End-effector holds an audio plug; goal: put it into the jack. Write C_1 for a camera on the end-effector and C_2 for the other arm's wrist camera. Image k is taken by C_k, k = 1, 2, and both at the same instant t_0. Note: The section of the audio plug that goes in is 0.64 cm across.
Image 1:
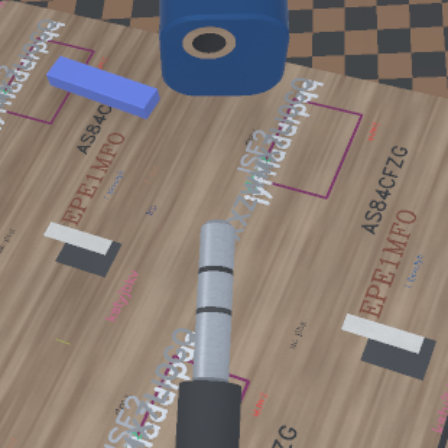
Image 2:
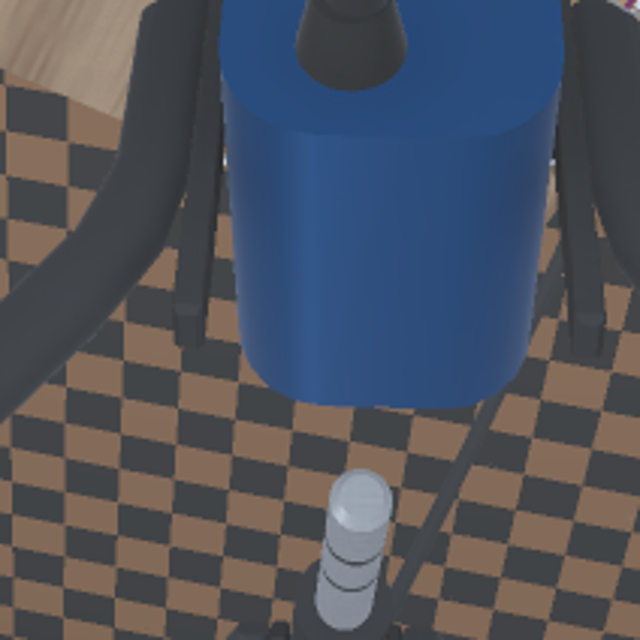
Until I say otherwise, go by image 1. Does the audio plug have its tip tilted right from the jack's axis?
Yes
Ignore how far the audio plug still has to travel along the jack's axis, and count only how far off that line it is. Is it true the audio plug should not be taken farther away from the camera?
Yes
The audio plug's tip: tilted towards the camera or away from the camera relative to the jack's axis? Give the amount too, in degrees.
Towards, 4 degrees
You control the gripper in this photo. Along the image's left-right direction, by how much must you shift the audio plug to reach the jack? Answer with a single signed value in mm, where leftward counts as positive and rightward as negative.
+1.1 mm
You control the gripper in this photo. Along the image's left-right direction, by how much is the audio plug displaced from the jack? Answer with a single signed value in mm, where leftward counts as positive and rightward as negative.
-1.1 mm
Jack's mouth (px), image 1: [209, 43]
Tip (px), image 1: [218, 223]
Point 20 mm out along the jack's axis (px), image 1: [210, 134]
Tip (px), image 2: [361, 496]
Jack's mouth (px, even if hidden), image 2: [350, 324]
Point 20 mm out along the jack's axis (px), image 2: [349, 437]
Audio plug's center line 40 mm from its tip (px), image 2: [338, 633]
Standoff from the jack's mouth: 36.9 mm
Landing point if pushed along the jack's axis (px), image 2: [364, 297]
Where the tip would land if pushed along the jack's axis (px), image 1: [215, 50]
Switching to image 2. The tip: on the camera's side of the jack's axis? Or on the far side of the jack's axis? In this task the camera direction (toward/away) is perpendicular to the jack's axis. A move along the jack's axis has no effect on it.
Far side
